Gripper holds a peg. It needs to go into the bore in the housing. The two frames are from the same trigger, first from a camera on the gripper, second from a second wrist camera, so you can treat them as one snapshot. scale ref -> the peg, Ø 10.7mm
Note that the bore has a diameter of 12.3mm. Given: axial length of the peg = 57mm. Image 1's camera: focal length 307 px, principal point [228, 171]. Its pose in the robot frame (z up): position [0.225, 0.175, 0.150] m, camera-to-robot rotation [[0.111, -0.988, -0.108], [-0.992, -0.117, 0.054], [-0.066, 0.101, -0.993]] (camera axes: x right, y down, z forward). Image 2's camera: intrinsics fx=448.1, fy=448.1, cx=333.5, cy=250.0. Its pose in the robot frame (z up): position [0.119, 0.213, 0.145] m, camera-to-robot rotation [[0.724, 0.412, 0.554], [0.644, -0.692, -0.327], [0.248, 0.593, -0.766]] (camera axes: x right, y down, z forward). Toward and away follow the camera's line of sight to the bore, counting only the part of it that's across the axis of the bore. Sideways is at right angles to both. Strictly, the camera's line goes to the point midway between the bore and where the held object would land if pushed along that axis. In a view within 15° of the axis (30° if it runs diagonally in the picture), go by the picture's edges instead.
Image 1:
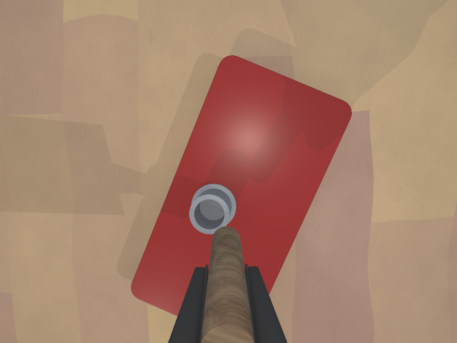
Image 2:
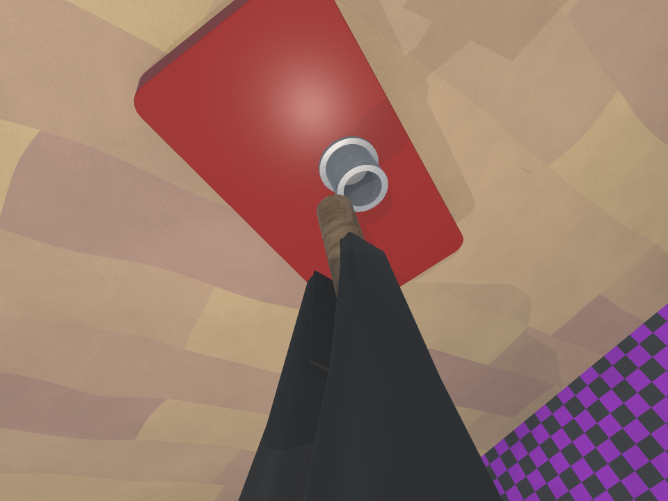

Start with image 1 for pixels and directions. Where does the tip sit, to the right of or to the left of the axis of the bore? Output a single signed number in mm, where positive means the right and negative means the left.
9.6

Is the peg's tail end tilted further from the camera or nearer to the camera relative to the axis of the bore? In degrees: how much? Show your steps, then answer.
If it were straight, the peg would be seen about 19° from end-on
It's seen about 21° from end-on
Its tail end leans 21 - 19 = 2° further from the camera, so its tip points nearer to the camera
Final answer: Further, 2 degrees

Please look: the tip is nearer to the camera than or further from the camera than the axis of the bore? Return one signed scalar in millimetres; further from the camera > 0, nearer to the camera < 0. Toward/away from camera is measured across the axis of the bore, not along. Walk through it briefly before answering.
Image 1: tip at [226, 240], bore at [209, 214]
Image 2: tip at [334, 210], bore at [362, 189]
Let g be the gap along the axis, d the offset away from image 1's camera, and s the offset to the right in image 1
s ≈ 9.6 mm
In image 1 it looks 5.4 mm out along the axis: 0.27 g + 0.95 d - 0.14 s = 5.4
In image 2 it looks 0.8 mm out along the axis: 0.57 g - 0.82 d + 0.09 s = 0.8
Solving: g = 7.2 mm, d = 5.1 mm
Final answer: 5.1

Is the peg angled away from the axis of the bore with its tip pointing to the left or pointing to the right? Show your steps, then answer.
Tip at [226, 240]
50 mm back along its center line: [227, 325]
If it were straight, that would be at [209, 314]
The difference has a component of 20.8 px to the right
At about 4.63 px/mm, that's 20.8 / 4.63 = 4.5 mm
Its tail end leans asin(4.5 / 50) = 5° that way, so its tip points to the left
Final answer: Left
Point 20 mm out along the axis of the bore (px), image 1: [201, 228]
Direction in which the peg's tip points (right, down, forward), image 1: [-0.01, -0.15, 0.99]
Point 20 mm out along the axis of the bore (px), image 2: [384, 225]
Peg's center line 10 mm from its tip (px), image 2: [340, 230]
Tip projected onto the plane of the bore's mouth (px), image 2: [328, 197]
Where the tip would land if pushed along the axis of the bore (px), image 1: [227, 234]
